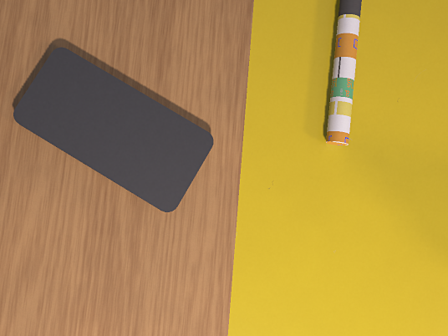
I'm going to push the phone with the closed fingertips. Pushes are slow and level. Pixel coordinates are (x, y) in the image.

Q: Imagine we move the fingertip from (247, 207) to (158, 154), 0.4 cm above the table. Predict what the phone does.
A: It slides along with almost no turn.
